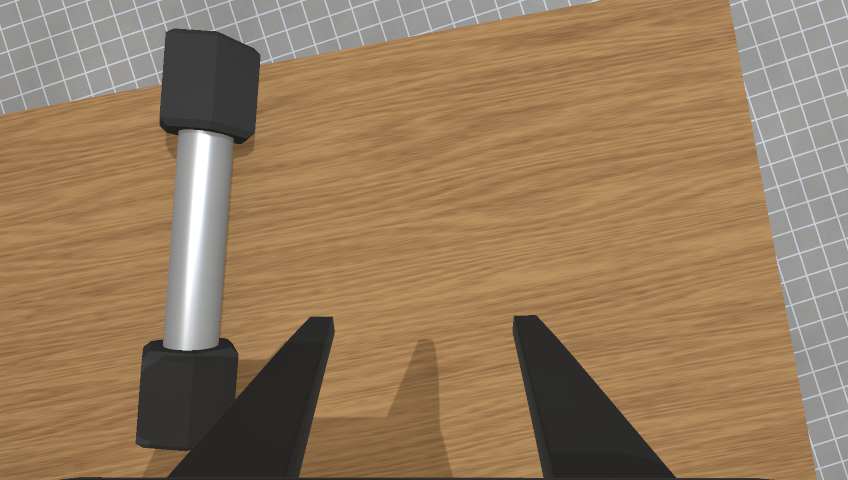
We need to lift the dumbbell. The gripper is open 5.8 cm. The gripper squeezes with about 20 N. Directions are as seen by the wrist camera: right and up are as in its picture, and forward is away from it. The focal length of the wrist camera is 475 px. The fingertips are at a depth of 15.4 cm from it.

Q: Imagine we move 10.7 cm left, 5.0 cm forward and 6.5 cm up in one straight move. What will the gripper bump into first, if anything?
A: Nothing
